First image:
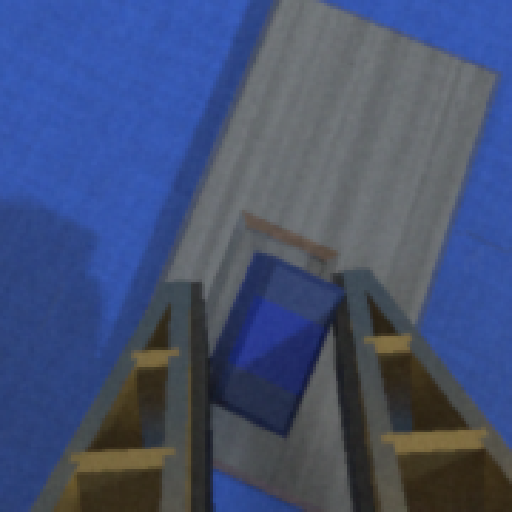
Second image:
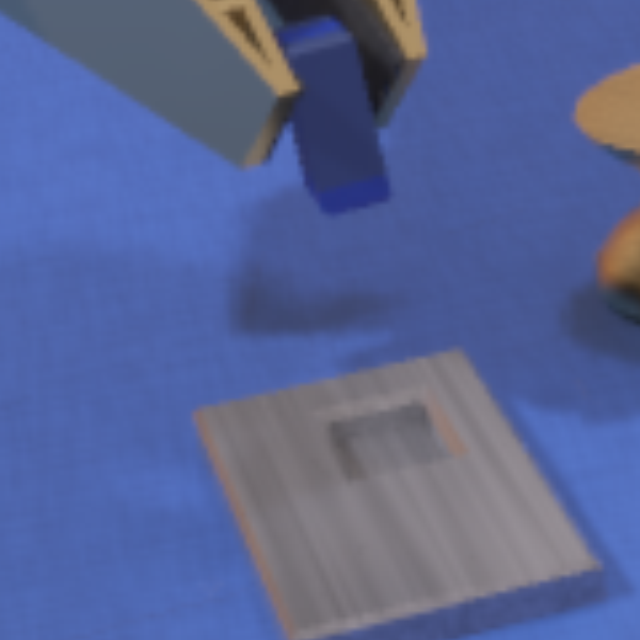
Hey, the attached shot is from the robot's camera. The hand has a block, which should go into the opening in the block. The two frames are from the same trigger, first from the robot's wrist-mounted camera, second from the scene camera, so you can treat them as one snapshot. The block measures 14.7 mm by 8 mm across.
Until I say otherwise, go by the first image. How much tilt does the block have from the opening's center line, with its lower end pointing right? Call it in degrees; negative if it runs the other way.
-1
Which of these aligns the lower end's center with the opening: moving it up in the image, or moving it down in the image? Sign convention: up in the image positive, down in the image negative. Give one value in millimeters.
5.1
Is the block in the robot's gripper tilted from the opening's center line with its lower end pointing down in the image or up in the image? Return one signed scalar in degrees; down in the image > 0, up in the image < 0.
-9
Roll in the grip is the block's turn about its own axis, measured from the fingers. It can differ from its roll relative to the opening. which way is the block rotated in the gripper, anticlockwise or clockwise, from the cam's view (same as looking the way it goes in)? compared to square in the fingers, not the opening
clockwise
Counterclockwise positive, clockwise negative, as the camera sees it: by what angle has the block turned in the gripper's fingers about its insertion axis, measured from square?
-28°
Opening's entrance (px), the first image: (262, 308)
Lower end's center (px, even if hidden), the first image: (260, 331)
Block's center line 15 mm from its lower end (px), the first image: (274, 341)
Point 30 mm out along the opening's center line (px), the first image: (283, 280)
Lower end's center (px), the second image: (349, 196)
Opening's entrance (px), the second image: (389, 431)
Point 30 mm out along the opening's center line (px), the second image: (354, 196)
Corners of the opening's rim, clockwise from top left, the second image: (325, 413), (419, 391), (455, 451), (357, 474)
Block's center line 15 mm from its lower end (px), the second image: (319, 74)
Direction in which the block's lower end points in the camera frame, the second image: [0.19, 0.96, 0.22]
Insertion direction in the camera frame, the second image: [0.08, 0.94, 0.32]
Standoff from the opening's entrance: 27.9 mm
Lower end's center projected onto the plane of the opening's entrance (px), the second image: (381, 412)
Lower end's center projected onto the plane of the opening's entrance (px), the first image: (243, 350)
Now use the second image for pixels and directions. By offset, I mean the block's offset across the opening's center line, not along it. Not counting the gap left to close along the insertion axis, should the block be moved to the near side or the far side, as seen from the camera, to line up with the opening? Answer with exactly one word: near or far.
near
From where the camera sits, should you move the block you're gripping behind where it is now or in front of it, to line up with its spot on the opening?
In front
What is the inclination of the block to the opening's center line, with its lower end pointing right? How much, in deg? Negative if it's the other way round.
5
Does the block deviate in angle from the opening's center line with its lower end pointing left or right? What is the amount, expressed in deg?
5° right
